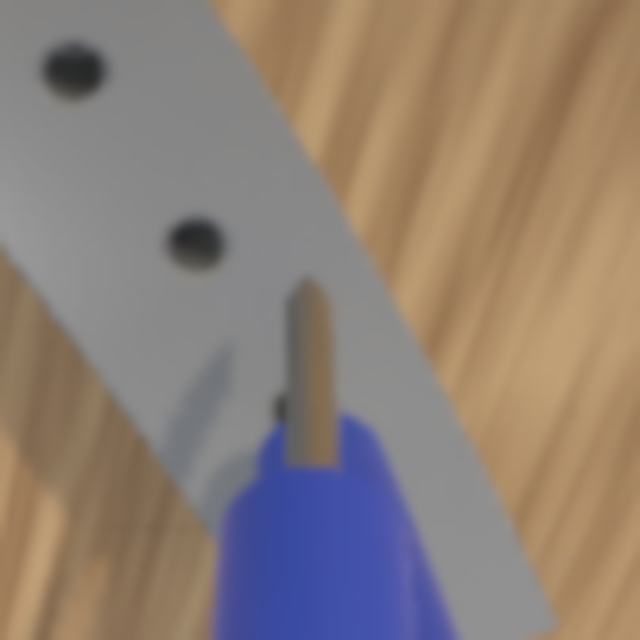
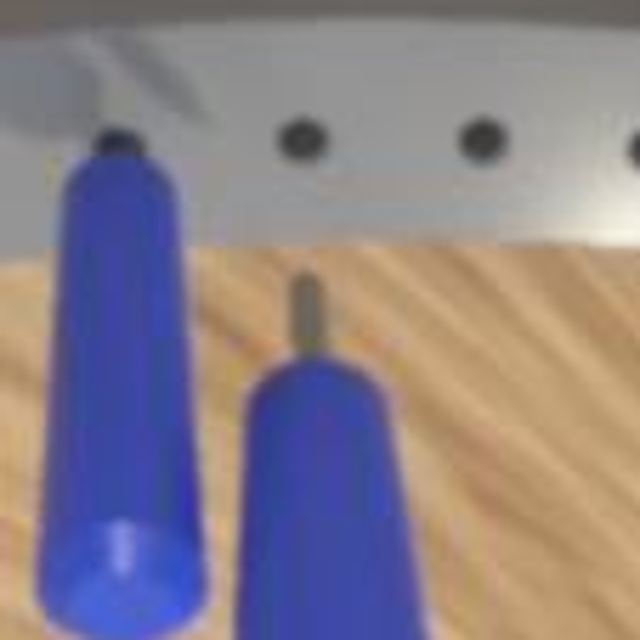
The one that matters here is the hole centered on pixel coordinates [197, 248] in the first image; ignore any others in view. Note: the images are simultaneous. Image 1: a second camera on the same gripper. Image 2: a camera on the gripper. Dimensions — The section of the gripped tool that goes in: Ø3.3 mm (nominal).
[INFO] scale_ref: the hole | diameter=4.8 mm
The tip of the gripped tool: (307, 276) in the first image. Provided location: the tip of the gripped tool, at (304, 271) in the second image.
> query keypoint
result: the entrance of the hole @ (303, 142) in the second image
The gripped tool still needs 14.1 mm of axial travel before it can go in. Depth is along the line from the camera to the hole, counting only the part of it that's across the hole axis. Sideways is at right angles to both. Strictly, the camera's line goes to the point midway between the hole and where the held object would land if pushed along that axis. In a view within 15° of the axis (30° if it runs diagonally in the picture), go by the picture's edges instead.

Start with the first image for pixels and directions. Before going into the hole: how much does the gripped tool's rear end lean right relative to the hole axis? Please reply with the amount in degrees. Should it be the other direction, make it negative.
-9
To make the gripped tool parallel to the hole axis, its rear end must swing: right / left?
Right
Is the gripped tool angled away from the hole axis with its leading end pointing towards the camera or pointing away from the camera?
Towards
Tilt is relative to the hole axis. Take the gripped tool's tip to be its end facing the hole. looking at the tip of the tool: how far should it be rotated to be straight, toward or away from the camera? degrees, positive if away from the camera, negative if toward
+7°
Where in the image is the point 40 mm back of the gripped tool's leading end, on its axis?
(314, 618)
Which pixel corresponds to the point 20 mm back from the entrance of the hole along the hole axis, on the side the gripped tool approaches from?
(219, 329)
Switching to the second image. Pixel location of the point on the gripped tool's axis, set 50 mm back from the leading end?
(325, 547)
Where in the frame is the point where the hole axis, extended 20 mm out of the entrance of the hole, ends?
(329, 234)
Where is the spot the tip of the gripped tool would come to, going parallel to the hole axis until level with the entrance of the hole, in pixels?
(289, 204)
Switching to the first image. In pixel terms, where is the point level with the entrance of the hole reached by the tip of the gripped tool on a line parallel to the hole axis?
(282, 224)
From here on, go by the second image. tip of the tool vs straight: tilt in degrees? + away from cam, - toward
+11°
